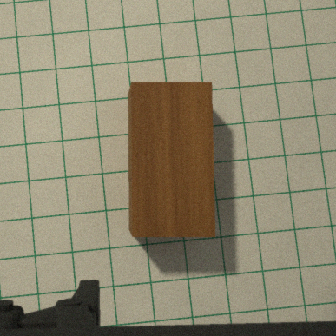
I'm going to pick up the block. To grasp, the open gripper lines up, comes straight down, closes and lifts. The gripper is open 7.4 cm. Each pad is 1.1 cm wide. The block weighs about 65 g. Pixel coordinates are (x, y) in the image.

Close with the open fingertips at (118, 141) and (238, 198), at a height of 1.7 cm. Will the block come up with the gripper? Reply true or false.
true
